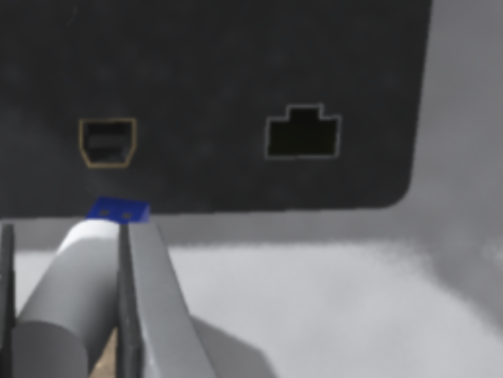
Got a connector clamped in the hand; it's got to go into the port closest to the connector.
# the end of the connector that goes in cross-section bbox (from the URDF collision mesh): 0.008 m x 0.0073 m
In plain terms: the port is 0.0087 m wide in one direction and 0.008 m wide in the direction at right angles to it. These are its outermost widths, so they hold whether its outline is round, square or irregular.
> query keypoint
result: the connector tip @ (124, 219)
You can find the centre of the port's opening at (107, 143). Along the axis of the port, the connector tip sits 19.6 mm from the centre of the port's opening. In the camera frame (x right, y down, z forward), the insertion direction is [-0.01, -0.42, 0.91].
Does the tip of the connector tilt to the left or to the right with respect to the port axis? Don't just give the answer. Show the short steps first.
Tip at (124, 219)
30 mm back along its center line: (69, 318)
If it were straight, that would be at (137, 322)
The difference has a component of 67.5 px to the left
At about 7.58 px/mm, that's 67.5 / 7.58 = 8.9 mm
Its rear end leans asin(8.9 / 30) = 17° that way, so its tip points to the right
Answer: Right

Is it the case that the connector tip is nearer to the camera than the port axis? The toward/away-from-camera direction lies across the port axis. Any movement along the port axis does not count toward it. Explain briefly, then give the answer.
Tip at (124, 219), port at (107, 143)
Gap along the axis ≈ 19.6 mm
Pushed straight in, it lands at (117, 168)
Its miss has a component of 26.2 px further from the camera
Scale that way ≈ 5.31 px/mm
Offset = 26.2 / 5.31 = 4.9 mm
Answer: No
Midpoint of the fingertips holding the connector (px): (66, 299)
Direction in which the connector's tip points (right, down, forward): [0.29, -0.41, 0.87]
